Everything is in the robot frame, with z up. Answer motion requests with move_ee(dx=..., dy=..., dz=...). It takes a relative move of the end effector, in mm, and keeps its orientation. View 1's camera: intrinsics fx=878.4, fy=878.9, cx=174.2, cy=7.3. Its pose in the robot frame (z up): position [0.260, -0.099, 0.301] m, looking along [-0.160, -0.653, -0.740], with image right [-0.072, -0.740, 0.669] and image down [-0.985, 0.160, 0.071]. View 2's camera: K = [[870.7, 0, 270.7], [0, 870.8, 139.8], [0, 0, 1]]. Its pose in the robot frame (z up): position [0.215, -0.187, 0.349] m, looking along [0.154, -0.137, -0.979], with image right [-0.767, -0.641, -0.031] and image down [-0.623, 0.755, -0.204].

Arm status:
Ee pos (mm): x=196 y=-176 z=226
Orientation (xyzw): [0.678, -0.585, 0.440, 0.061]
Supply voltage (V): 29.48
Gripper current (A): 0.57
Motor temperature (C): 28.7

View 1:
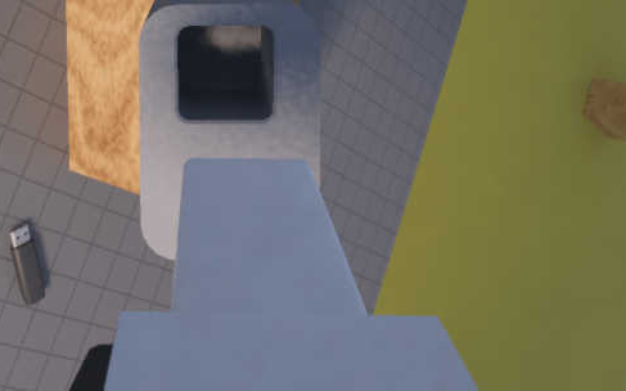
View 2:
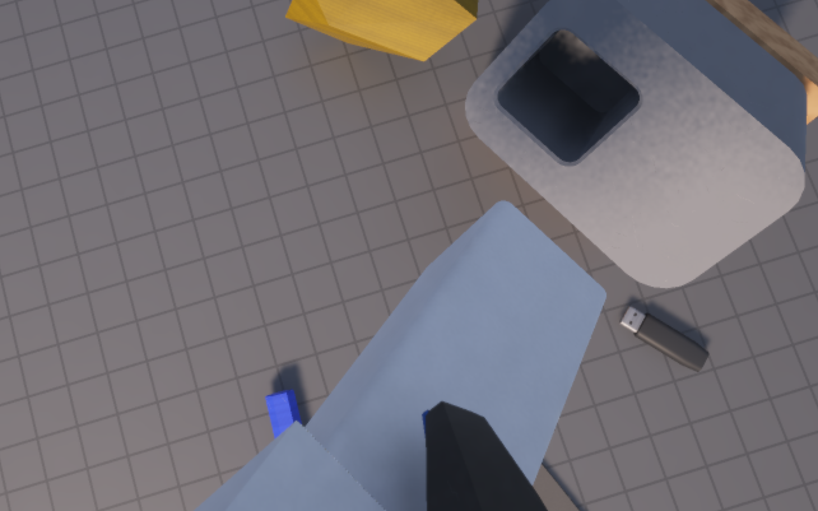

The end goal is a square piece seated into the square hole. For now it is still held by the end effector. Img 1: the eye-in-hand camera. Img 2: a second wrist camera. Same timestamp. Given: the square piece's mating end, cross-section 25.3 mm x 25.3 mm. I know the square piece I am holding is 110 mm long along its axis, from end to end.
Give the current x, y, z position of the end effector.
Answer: x=196 y=-176 z=226
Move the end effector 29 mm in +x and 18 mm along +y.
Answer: move_ee(dx=29, dy=18, dz=0)
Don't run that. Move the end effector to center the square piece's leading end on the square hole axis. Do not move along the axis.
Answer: move_ee(dx=14, dy=-1, dz=0)
